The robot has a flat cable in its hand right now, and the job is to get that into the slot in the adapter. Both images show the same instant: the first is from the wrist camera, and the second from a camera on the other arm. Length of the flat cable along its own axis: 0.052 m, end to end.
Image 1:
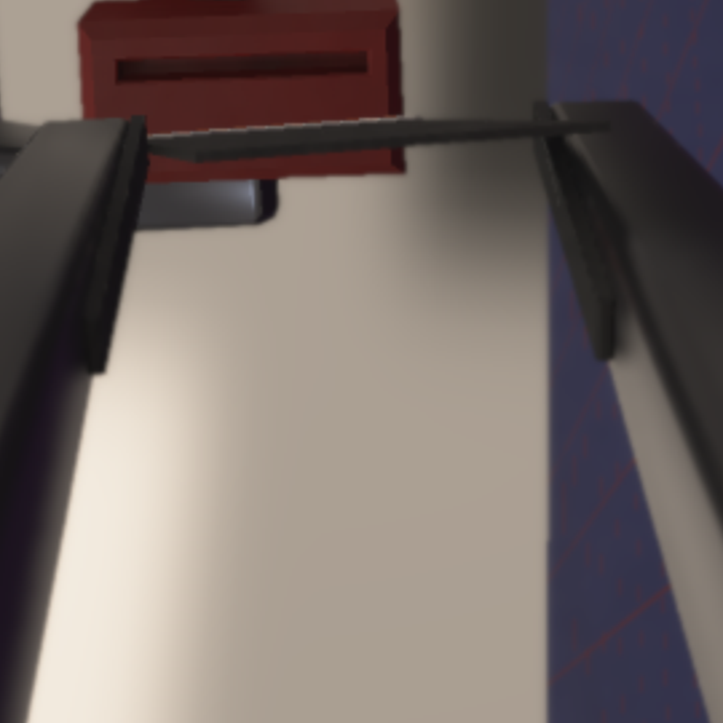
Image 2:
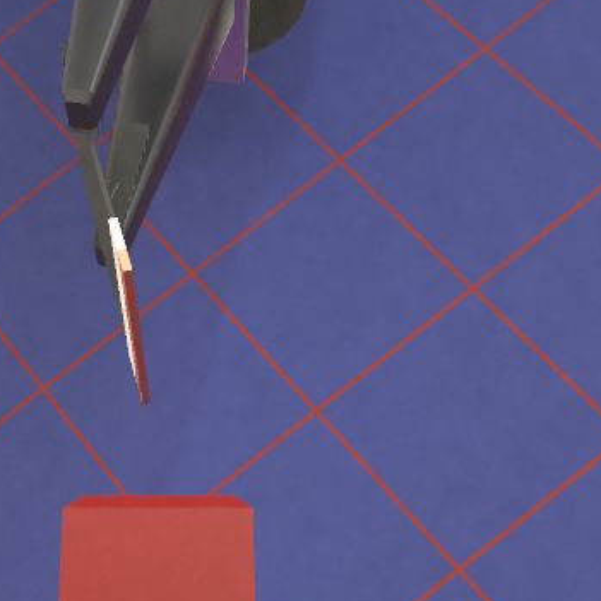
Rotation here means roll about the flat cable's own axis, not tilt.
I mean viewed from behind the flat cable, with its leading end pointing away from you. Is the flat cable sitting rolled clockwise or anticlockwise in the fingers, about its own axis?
Anticlockwise
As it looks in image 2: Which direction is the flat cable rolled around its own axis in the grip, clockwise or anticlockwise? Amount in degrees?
2° clockwise
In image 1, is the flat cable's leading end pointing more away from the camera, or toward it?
Away
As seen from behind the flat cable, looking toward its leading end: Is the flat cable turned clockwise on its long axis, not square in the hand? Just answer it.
No
